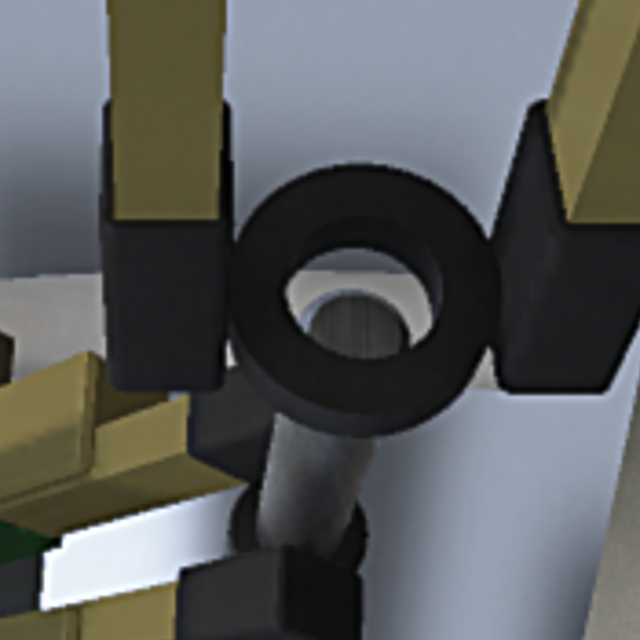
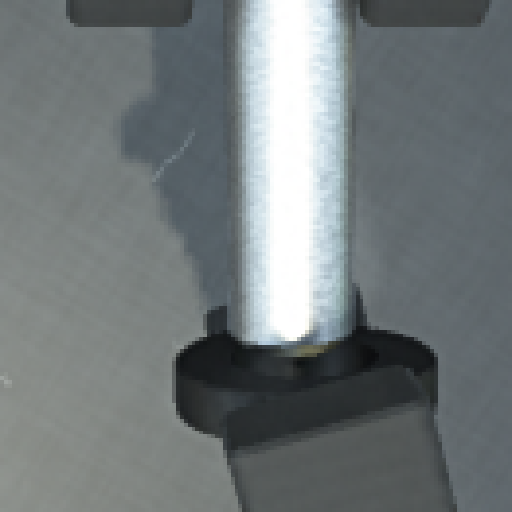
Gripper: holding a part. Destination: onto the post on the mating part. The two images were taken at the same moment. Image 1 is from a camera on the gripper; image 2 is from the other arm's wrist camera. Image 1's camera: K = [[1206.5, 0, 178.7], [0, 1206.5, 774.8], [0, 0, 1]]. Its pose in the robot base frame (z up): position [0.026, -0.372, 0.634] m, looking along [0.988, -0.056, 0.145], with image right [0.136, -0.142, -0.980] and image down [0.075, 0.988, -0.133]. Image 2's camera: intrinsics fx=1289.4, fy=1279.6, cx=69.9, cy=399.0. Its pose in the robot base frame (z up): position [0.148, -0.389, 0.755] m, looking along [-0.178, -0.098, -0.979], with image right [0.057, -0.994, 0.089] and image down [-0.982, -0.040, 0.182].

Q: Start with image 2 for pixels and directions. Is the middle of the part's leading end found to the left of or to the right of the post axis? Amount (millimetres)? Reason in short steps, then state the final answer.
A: Leading end at [303, 355], post at [290, 343]
Gap along the axis ≈ 1.3 mm
Pushed straight on, it lands at [303, 342]
Its miss has a component of 12.6 px right
Scale that way ≈ 11.07 px/mm
Offset = 12.6 / 11.07 = 1.1 mm
=> right, 1.1 mm
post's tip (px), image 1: [354, 335]
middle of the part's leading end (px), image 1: [356, 316]
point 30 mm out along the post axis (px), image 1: [423, 90]
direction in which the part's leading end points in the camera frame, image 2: [-0.06, -0.95, -0.31]
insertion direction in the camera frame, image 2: [-0.06, -0.95, -0.31]
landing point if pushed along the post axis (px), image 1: [354, 324]
